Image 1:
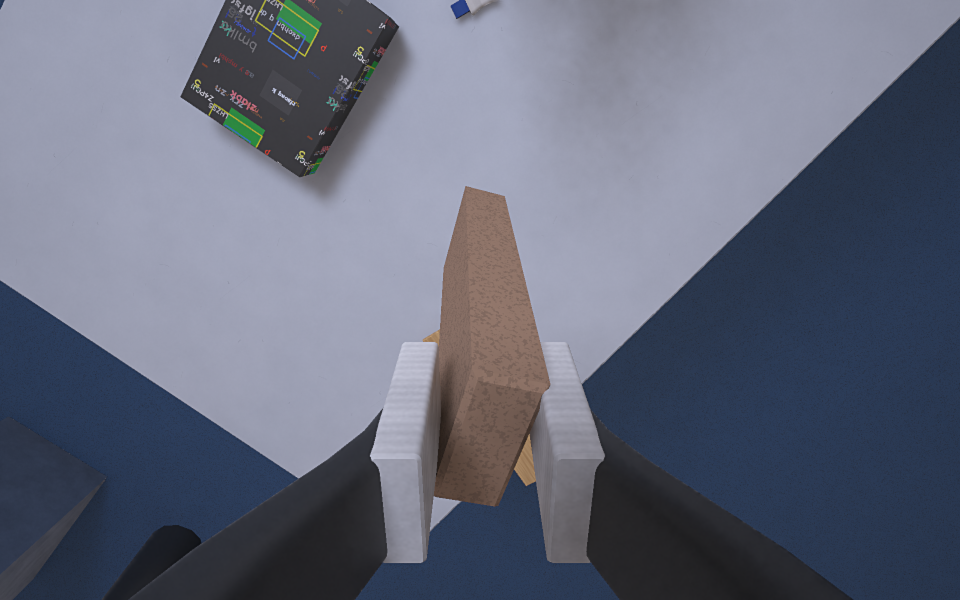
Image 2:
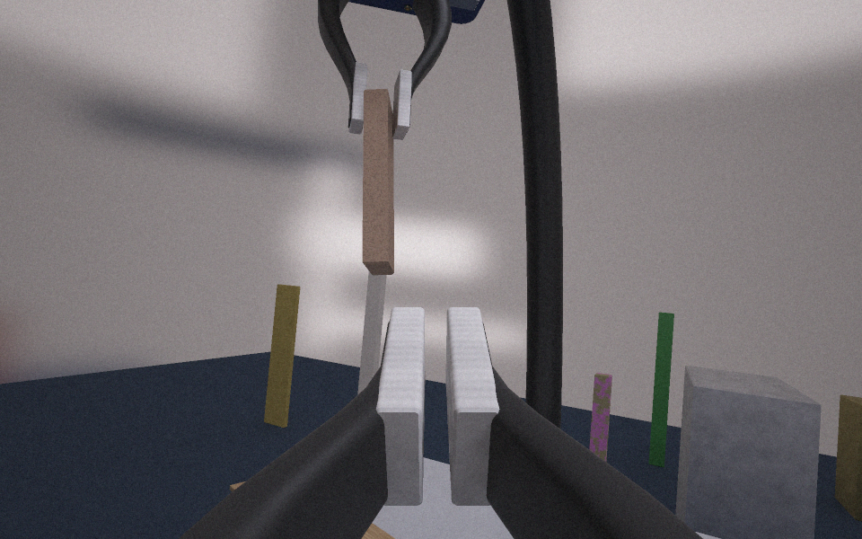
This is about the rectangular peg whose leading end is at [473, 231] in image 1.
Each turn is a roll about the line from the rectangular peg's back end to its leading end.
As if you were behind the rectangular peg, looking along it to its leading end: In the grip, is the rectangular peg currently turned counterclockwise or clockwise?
Clockwise
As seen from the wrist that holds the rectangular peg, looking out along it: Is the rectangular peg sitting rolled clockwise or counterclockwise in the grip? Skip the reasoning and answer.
Clockwise
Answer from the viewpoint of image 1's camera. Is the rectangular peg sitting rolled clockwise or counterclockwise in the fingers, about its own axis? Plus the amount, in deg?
15.5 degrees clockwise
